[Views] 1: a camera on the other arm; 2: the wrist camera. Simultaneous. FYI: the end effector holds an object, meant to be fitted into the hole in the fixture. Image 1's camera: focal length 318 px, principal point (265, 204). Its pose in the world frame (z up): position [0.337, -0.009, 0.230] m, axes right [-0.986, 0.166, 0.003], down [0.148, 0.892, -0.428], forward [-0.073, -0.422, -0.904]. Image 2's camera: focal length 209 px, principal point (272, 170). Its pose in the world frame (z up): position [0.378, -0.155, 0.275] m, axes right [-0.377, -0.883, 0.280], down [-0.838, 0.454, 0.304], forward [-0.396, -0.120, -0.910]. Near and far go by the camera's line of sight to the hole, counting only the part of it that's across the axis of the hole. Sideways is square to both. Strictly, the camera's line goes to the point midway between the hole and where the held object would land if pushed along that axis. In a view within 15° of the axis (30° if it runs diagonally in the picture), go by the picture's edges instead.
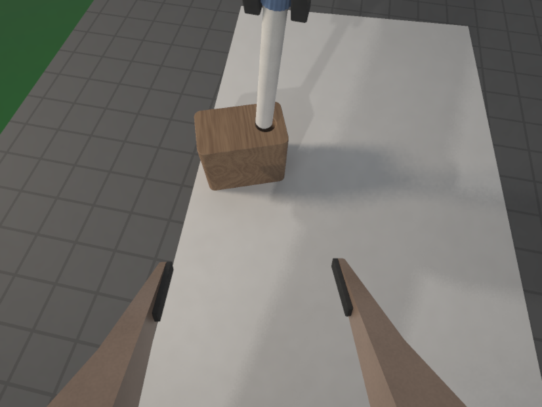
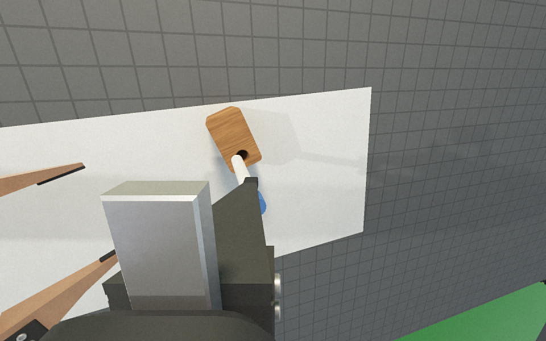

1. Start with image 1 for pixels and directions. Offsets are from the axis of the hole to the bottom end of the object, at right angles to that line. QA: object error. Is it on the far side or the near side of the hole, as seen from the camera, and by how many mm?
Near side, 8.0 mm
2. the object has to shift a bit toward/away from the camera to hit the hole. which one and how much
away, 8.0 mm
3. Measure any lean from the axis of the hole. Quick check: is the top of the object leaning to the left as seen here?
No.
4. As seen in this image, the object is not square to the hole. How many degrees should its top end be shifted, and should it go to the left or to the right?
4 degrees, to the left
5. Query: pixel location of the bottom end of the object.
(263, 122)
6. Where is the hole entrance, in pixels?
(265, 123)
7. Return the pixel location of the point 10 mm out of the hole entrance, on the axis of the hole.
(265, 114)
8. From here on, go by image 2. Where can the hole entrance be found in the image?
(242, 156)
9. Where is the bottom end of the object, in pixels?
(236, 159)
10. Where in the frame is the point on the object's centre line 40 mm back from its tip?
(242, 174)
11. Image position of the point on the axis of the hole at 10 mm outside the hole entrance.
(244, 158)
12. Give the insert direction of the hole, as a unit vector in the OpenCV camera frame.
[-0.28, -0.30, 0.91]
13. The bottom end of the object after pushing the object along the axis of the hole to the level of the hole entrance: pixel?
(235, 157)
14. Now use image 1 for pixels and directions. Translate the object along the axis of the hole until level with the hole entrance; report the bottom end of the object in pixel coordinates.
(263, 132)
